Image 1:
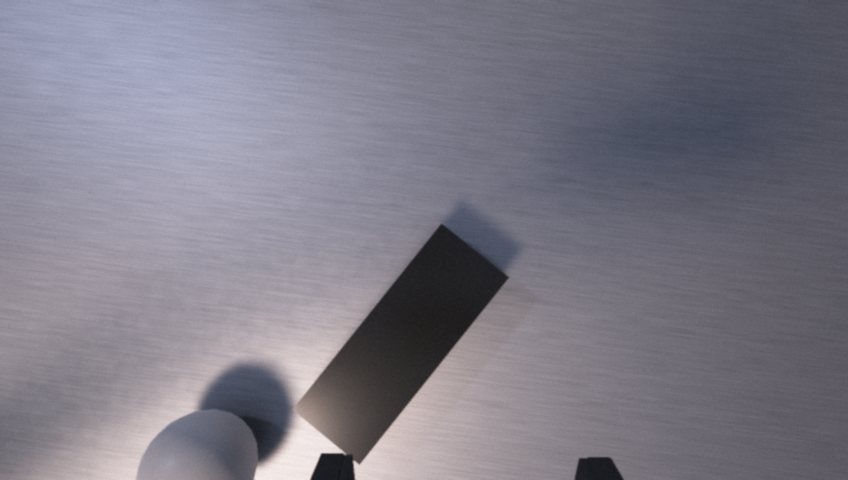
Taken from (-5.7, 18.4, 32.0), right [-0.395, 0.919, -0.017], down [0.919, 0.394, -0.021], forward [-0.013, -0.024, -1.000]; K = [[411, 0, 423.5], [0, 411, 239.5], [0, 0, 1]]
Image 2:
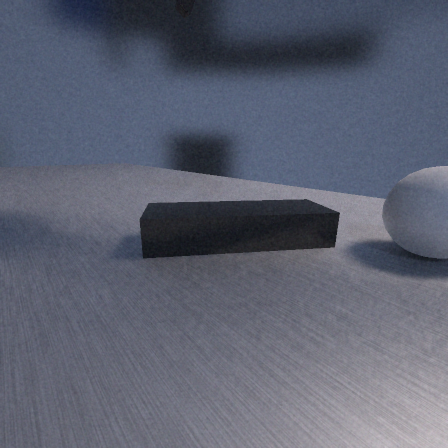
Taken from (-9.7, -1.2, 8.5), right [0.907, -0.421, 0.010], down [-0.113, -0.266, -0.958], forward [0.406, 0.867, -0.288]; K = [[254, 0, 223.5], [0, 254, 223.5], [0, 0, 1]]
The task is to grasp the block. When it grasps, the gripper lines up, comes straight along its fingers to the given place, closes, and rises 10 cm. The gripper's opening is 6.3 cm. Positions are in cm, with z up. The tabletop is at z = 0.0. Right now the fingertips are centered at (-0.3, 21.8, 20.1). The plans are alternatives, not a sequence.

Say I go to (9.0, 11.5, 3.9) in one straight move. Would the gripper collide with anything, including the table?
Yes

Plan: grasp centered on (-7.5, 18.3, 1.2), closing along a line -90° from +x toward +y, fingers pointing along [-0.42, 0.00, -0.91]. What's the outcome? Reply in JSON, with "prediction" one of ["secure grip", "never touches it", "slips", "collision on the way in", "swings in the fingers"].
{"prediction": "collision on the way in"}

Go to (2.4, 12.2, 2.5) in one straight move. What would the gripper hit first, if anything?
The block
